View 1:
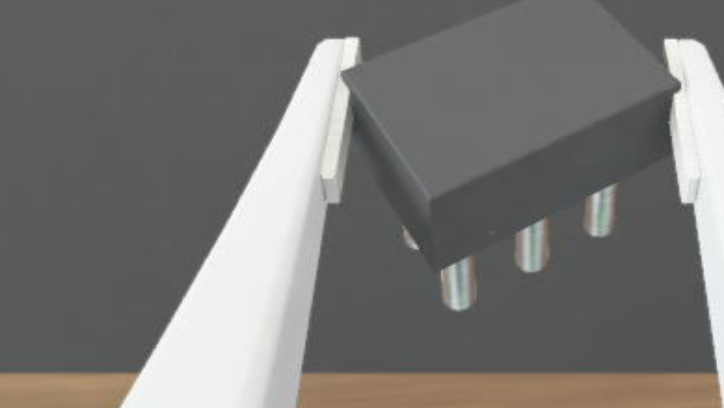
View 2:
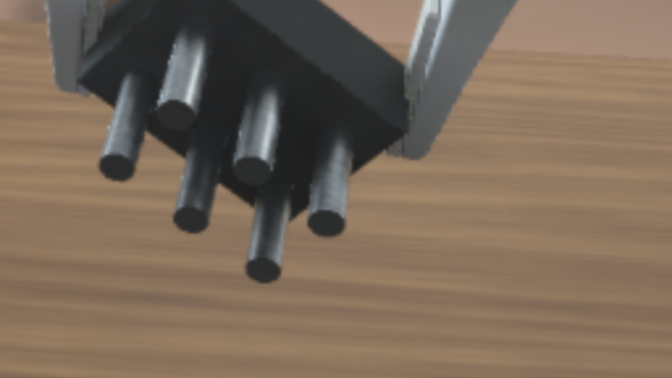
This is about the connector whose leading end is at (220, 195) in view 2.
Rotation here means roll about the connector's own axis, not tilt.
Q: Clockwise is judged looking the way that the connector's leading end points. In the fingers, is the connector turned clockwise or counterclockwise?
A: counterclockwise

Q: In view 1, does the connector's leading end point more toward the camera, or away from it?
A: away

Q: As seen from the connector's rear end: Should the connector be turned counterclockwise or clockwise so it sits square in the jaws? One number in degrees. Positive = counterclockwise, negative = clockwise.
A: -31

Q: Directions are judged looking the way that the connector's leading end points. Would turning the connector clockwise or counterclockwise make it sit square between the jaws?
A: clockwise

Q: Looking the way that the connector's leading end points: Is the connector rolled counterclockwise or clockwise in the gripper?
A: counterclockwise
